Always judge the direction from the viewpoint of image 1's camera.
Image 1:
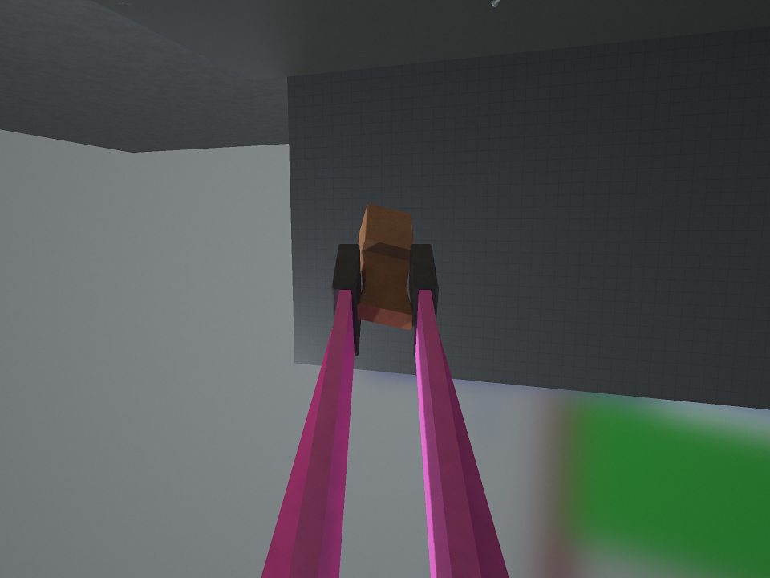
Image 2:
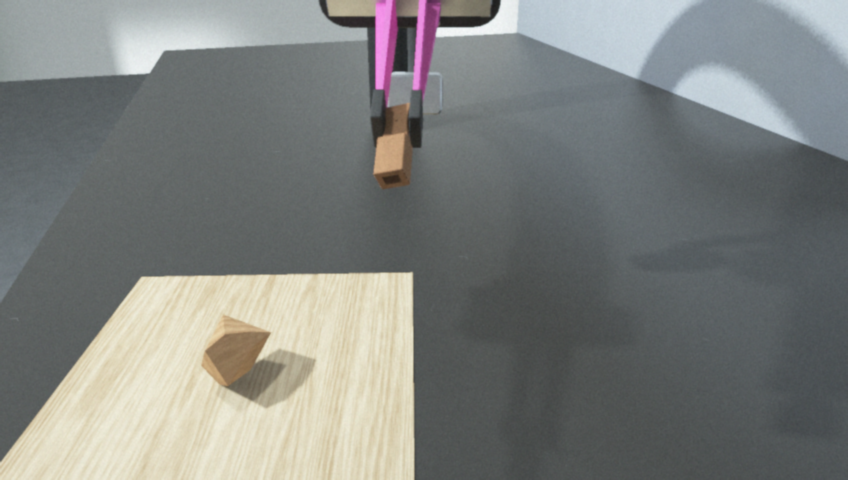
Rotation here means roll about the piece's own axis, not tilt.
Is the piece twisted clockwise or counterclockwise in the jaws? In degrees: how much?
clockwise, 16 degrees

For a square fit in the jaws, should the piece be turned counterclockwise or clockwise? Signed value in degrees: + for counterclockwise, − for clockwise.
16
